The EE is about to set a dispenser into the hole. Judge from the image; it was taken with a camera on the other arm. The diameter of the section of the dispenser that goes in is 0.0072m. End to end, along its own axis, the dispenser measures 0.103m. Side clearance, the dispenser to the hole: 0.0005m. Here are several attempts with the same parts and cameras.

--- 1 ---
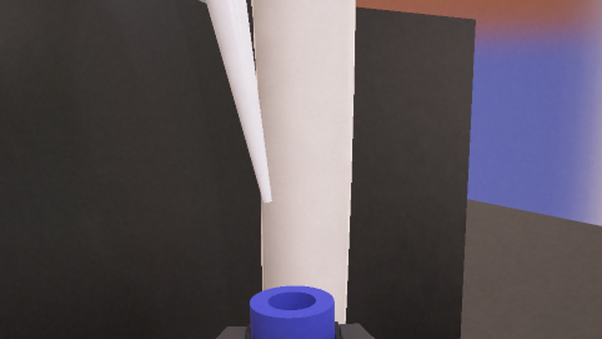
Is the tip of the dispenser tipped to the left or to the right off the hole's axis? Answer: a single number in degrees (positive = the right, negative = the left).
9.7

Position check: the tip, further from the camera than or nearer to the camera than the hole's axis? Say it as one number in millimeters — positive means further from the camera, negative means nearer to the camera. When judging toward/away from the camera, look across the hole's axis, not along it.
1

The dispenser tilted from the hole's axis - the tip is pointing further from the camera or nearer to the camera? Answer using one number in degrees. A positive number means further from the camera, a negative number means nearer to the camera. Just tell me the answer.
-15.3

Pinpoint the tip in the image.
(267, 202)

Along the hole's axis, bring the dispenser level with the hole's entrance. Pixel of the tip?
(271, 298)

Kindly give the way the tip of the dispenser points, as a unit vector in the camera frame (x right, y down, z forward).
[0.21, 0.97, -0.11]

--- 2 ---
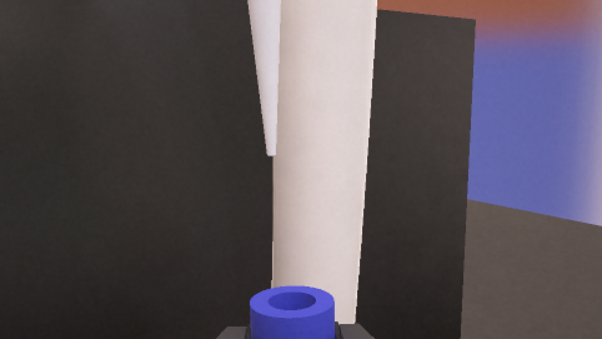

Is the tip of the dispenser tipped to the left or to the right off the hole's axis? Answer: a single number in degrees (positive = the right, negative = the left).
0.5

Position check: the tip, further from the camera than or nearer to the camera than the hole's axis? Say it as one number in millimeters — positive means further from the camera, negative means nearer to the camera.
-1

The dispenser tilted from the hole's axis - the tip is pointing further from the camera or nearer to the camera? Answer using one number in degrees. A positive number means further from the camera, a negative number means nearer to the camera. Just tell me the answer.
3.4

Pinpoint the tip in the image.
(271, 154)

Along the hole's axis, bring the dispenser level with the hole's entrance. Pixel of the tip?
(277, 304)

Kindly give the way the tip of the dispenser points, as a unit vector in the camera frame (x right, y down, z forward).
[0.04, 0.98, 0.21]

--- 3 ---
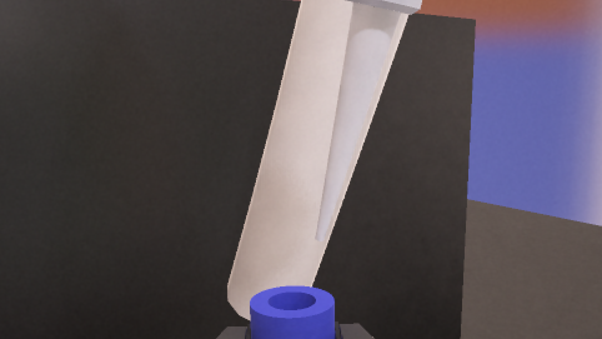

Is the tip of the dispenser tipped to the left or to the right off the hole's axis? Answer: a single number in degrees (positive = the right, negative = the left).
-13.8

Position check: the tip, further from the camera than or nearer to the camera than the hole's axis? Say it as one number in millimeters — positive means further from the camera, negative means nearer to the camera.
0

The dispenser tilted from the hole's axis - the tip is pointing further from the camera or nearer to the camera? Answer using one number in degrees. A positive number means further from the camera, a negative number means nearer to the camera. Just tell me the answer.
9.6

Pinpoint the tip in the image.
(319, 239)

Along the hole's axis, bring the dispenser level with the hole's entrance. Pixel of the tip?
(320, 299)

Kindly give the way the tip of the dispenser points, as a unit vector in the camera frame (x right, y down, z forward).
[-0.20, 0.93, 0.31]

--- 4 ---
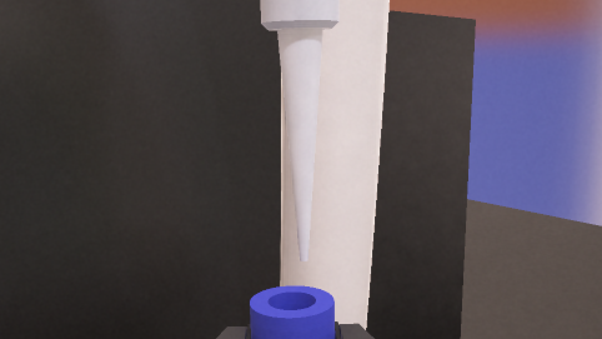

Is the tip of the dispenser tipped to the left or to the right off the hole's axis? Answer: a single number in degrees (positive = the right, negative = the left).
-0.7

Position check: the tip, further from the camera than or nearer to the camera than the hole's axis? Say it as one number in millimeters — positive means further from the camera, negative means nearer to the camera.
1

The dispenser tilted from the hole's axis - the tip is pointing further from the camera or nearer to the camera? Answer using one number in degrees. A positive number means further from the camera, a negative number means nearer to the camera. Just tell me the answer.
3.3

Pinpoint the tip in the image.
(303, 259)

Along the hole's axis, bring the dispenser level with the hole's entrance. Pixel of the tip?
(305, 298)

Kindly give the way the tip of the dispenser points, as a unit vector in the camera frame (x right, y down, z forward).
[0.02, 0.98, 0.21]

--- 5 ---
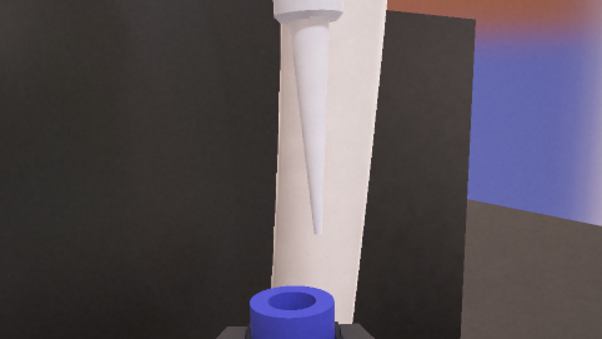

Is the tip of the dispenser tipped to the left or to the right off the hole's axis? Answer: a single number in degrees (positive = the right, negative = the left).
1.0

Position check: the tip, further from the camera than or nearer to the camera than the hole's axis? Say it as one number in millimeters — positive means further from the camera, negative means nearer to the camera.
9

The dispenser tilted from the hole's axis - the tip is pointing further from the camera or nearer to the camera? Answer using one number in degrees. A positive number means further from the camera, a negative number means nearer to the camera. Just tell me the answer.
-0.6

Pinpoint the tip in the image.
(318, 233)

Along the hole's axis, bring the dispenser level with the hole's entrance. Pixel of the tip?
(319, 281)

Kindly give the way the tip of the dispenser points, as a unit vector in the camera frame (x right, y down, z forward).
[0.05, 0.99, 0.14]

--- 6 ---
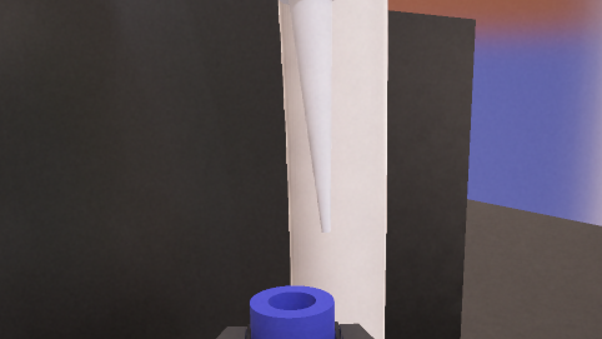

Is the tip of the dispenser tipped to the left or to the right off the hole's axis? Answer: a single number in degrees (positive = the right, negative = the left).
2.3

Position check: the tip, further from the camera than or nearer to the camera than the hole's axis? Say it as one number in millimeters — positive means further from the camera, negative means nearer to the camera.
-2

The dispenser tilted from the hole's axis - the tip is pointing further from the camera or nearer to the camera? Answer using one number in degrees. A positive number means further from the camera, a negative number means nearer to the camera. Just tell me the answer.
-7.5

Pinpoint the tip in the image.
(326, 232)

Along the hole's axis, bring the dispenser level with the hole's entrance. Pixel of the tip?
(327, 305)

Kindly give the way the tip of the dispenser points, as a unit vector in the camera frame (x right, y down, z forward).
[0.07, 1.00, 0.02]

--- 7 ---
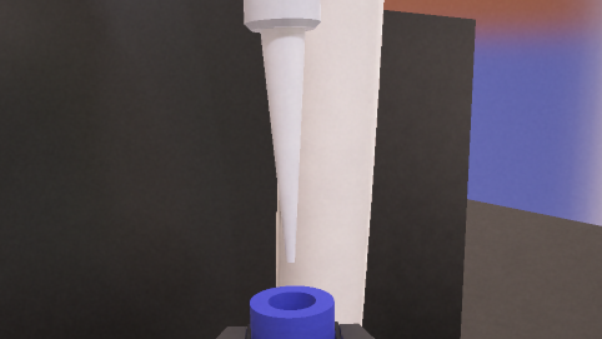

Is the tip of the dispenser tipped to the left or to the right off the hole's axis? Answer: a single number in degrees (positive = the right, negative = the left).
0.0

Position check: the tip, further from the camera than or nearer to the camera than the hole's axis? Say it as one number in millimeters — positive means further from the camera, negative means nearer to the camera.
0

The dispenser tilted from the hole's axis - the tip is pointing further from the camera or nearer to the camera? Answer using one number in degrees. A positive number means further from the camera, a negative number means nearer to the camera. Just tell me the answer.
0.0

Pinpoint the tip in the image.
(290, 261)

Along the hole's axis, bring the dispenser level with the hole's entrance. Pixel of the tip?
(291, 300)

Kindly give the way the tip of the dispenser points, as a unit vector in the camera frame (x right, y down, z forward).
[0.03, 0.99, 0.15]

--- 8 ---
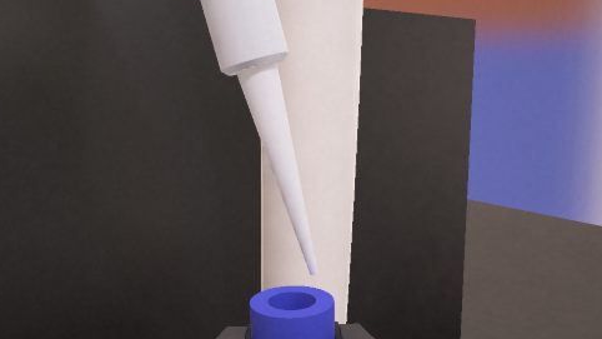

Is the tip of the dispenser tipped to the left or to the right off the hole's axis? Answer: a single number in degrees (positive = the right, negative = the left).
13.6

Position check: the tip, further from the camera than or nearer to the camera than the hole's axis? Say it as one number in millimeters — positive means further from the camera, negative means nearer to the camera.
6

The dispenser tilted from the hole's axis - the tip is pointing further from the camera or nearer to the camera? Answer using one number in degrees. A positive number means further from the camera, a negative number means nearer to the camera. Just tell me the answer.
-0.7

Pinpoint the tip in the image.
(314, 273)

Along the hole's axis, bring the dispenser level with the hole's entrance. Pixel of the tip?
(314, 287)

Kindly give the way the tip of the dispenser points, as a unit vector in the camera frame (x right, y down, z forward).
[0.27, 0.95, 0.13]
